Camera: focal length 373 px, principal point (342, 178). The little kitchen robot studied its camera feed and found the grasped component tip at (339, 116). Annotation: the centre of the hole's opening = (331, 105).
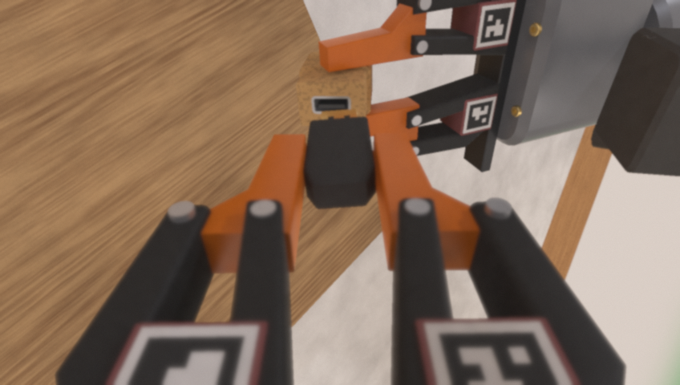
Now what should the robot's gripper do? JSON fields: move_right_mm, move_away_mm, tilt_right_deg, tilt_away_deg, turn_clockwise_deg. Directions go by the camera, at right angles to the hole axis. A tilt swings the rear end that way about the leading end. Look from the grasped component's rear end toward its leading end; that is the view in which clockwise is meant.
{"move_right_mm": -3.8, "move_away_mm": 1.2, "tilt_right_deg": -6, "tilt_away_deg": 2, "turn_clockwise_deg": 2}
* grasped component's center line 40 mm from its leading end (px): (340, 183)
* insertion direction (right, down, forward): [0.10, -0.56, 0.82]
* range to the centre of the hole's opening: 13.8 cm
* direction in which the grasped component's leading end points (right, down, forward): [-0.01, -0.56, 0.83]
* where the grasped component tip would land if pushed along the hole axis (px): (342, 105)
